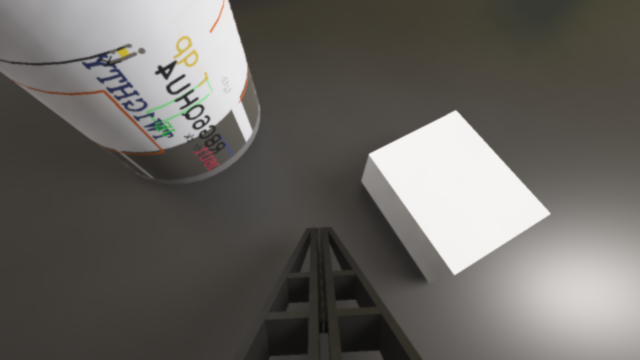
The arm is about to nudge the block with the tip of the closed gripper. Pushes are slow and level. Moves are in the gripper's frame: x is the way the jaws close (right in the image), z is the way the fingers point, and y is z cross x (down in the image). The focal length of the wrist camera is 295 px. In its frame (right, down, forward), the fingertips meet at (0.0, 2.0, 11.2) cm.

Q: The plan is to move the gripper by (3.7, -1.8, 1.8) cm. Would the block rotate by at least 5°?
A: Yes

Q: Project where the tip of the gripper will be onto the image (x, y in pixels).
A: (404, 168)

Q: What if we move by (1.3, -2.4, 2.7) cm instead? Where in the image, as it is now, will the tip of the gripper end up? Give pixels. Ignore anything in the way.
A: (345, 149)
